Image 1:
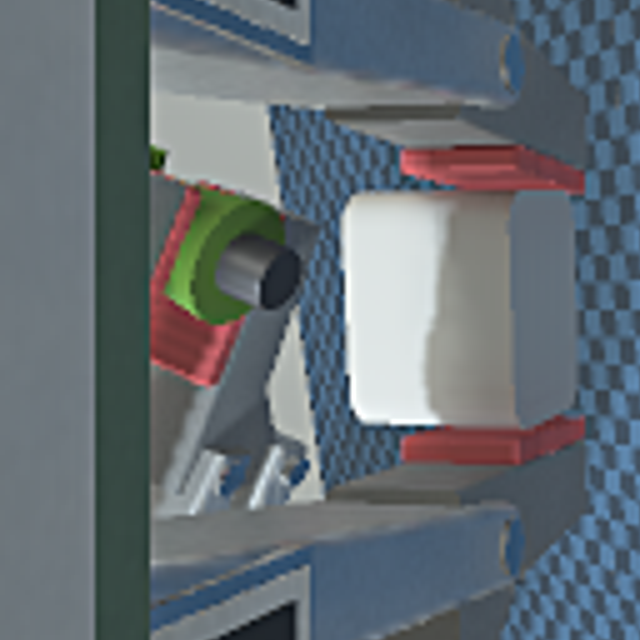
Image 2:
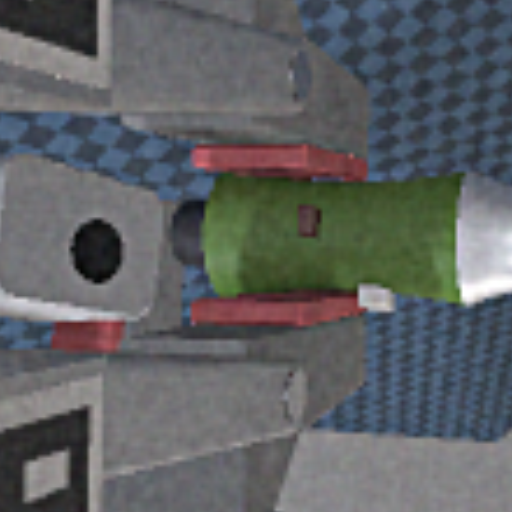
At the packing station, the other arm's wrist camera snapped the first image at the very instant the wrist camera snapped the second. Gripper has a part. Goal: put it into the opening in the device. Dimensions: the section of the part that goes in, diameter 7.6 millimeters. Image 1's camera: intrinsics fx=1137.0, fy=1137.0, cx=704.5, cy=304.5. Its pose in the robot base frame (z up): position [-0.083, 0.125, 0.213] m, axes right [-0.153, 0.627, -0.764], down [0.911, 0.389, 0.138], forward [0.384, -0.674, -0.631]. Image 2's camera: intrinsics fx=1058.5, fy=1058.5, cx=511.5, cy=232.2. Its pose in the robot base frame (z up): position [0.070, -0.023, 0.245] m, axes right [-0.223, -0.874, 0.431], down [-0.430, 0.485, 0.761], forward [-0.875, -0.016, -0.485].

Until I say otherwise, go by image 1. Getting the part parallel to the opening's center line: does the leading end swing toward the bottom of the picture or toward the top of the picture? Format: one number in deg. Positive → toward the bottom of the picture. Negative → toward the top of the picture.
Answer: -20
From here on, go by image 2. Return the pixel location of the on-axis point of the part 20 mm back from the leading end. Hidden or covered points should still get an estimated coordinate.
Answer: (351, 236)
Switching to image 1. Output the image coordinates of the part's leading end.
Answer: (281, 280)
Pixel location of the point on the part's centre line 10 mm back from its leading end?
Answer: (208, 249)
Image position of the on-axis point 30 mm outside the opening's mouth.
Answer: (148, 285)
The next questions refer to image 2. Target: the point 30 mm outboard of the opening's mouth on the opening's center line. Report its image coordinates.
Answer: (290, 239)
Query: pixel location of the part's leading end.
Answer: (184, 233)
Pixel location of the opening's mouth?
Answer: (97, 251)
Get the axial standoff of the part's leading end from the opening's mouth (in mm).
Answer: 14
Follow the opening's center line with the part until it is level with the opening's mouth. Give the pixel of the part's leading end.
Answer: (102, 238)
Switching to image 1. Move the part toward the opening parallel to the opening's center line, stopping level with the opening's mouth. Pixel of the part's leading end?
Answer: (389, 281)
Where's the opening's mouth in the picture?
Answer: (381, 287)
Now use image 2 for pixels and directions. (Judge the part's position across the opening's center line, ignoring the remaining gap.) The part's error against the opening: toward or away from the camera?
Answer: Away
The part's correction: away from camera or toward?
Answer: Toward the camera.
